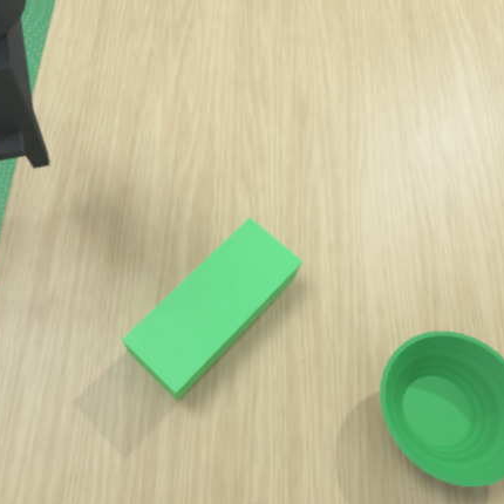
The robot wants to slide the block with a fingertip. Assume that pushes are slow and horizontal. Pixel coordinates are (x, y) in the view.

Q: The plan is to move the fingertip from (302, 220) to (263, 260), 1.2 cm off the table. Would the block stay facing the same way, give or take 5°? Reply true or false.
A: true
